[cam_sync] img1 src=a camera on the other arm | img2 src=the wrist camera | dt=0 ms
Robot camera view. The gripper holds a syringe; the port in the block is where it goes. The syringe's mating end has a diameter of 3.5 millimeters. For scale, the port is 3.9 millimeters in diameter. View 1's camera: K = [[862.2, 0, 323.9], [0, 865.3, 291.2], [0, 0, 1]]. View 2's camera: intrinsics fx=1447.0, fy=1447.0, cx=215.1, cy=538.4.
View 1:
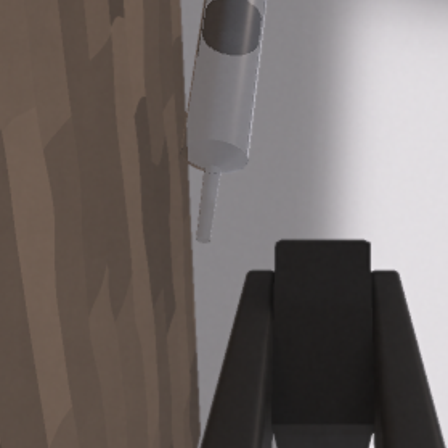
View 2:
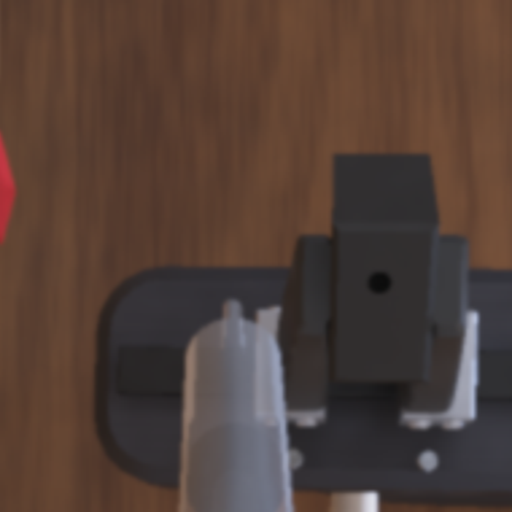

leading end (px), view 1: [203, 240]
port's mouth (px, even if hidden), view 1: [319, 276]
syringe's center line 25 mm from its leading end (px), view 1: [217, 134]
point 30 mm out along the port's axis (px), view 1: [319, 147]
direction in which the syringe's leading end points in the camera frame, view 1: [-0.07, 0.93, -0.37]
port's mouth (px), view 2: [379, 282]
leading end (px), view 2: [232, 308]
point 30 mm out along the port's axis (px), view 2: [383, 365]
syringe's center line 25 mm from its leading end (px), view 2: [233, 378]
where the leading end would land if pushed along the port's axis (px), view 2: [235, 289]
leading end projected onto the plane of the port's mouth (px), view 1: [201, 274]
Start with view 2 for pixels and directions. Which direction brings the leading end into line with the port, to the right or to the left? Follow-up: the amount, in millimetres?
23.7 mm right
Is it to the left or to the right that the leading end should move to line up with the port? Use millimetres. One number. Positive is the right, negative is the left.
23.7
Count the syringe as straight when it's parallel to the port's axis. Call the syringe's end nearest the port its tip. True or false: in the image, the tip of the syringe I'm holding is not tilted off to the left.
False
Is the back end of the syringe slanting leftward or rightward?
It slants rightward.
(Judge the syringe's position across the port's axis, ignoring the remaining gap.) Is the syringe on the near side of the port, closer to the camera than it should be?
No
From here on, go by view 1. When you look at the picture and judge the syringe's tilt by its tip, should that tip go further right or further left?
The tip should go further right.
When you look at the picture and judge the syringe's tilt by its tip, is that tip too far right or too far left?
The tip is too far left.
